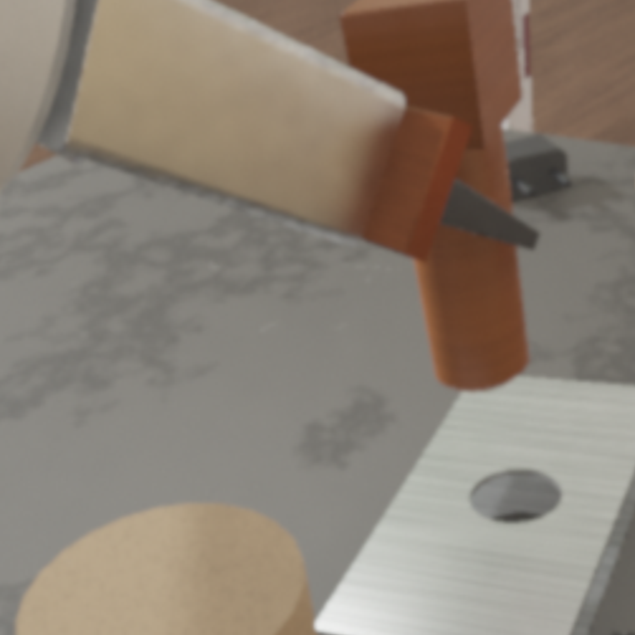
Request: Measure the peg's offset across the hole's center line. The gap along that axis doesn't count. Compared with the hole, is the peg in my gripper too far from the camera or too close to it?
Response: It's too far from the camera.
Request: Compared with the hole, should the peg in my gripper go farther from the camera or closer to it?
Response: It should go closer to the camera.
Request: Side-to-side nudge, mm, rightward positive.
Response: 6.8 mm
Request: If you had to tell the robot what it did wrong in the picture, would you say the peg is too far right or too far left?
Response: I'd say it's too far left.
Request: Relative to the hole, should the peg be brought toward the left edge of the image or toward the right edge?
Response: It should be brought toward the right edge.
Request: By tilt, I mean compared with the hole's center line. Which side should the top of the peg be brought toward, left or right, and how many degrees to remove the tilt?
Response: Right, 4°
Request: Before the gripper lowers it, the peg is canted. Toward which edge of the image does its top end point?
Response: Left
